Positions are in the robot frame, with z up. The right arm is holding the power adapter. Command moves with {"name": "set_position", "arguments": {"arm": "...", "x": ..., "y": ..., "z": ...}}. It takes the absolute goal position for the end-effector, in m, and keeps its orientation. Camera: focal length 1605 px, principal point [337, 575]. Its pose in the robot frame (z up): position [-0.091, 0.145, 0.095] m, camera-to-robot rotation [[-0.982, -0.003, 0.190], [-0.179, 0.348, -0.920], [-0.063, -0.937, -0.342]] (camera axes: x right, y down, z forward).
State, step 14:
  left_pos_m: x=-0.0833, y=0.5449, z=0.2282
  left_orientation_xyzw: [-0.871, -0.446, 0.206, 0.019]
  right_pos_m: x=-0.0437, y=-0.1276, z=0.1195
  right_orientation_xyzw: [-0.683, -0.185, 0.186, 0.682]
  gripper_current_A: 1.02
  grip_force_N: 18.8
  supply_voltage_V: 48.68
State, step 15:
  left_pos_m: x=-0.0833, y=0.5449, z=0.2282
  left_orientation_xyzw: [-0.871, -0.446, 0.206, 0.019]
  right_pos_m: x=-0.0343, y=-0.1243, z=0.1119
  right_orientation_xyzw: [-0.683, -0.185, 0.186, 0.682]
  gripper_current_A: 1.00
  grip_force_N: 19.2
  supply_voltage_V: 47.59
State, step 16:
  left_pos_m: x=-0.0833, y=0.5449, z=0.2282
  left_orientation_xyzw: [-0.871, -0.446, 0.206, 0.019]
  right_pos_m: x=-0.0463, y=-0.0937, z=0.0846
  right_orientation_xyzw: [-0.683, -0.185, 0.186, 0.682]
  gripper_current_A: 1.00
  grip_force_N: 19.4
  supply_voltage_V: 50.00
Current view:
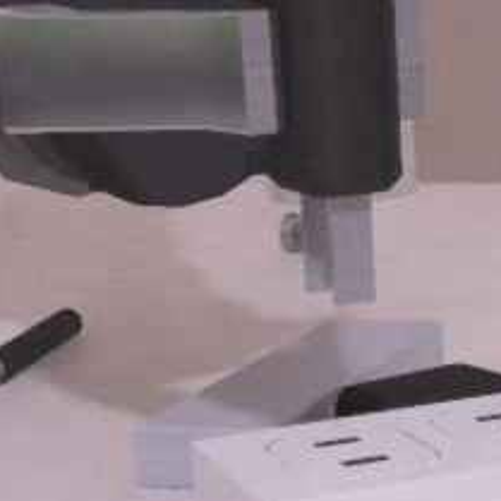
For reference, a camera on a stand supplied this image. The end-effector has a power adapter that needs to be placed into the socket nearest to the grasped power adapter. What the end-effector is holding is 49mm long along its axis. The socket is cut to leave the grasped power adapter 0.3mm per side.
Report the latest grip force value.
19.4 N
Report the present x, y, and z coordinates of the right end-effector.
x=-0.0463, y=-0.0937, z=0.0846
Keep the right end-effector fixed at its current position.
{"name": "set_position", "arguments": {"arm": "right", "x": -0.0463, "y": -0.0937, "z": 0.0846}}
